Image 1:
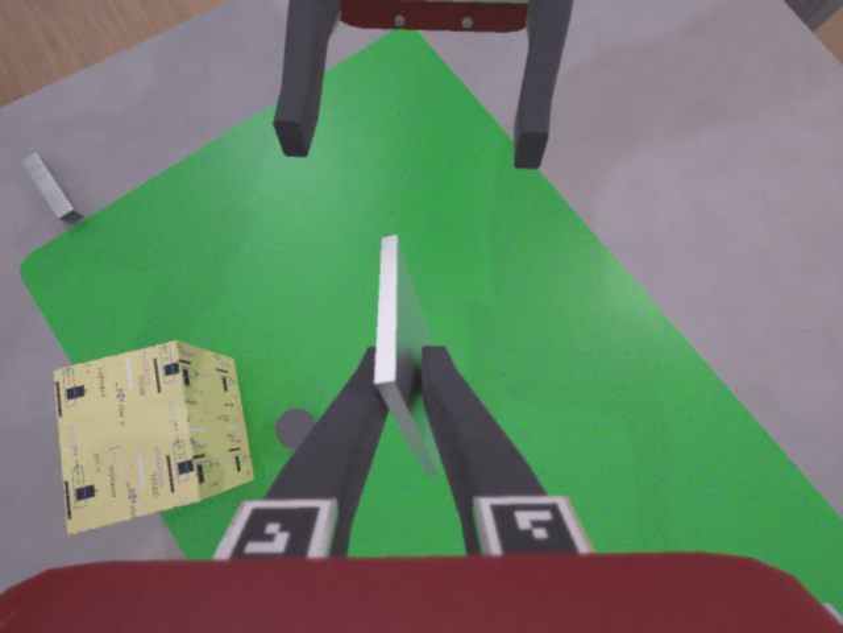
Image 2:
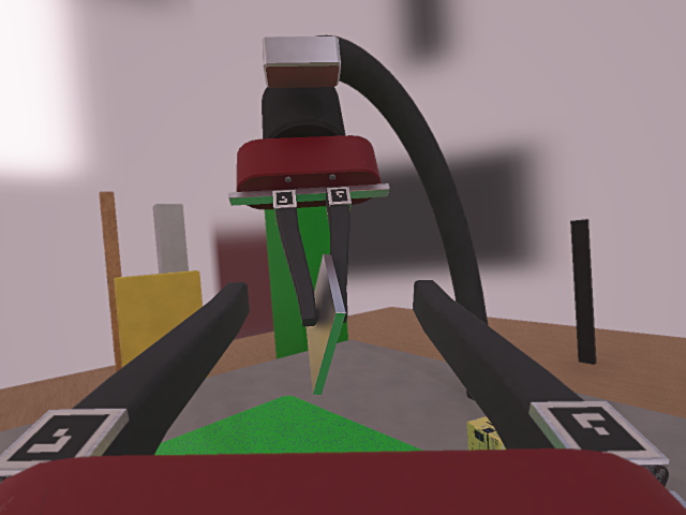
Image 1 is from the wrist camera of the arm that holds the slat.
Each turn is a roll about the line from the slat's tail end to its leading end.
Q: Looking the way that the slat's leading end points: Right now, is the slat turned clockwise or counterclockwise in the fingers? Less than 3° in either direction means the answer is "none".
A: Counterclockwise

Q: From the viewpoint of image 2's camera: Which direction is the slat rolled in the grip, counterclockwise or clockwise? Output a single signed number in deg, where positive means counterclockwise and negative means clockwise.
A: -13
